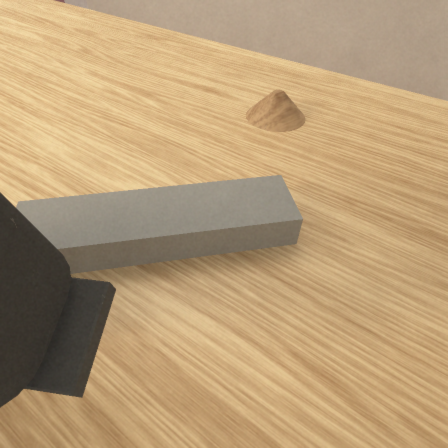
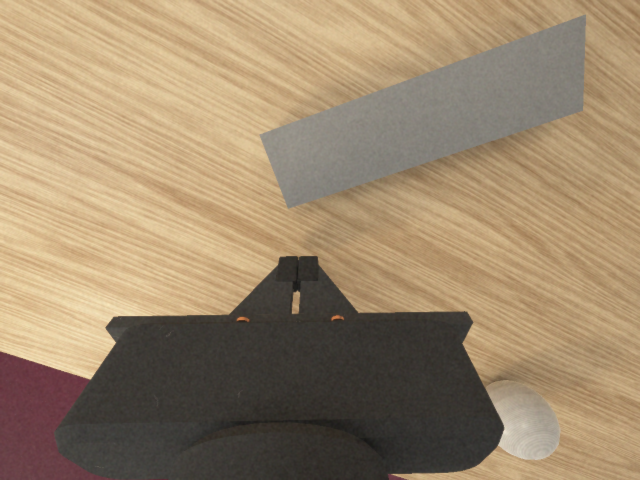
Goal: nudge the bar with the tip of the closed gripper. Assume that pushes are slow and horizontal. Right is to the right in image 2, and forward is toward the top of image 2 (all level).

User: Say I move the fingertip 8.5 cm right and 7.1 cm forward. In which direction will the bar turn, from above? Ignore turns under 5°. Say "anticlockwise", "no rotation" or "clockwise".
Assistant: anticlockwise

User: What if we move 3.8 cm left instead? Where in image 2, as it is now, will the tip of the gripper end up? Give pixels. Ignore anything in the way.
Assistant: (229, 262)

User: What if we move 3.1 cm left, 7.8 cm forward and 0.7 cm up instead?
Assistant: (217, 97)

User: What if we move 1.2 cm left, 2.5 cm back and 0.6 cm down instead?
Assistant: (280, 294)
